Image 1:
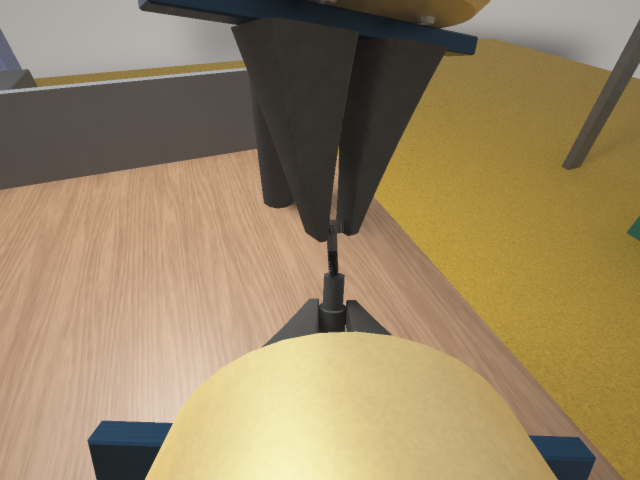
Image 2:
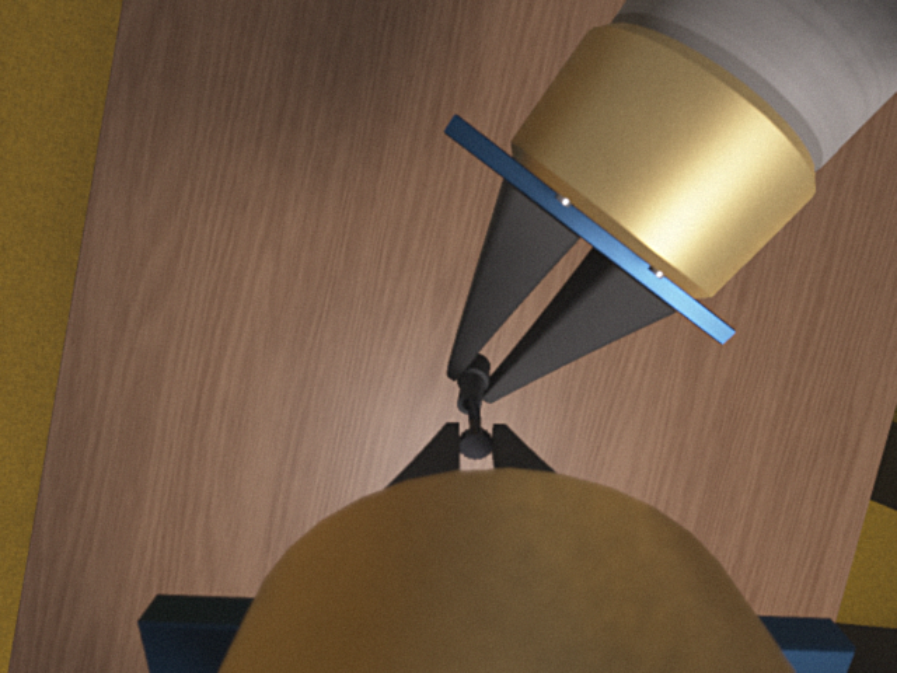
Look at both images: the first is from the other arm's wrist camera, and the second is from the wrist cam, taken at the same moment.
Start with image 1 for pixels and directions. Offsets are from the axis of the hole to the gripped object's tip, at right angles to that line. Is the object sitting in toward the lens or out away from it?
in
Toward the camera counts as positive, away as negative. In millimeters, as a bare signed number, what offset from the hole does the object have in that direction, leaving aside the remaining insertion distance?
2
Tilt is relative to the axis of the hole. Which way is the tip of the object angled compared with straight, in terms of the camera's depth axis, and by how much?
Away from the camera, 4°
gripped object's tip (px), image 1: (333, 275)
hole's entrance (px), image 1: (334, 275)
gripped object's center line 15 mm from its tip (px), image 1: (331, 237)
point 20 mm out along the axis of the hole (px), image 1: (337, 224)
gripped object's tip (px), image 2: (474, 402)
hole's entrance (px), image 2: (469, 405)
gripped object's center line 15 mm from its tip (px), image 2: (475, 434)
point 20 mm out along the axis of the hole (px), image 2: (462, 447)
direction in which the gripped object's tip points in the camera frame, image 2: [0.02, -0.49, 0.87]
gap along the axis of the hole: 1 mm
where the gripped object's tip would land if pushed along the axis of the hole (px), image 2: (474, 401)
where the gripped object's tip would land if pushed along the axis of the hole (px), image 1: (333, 277)
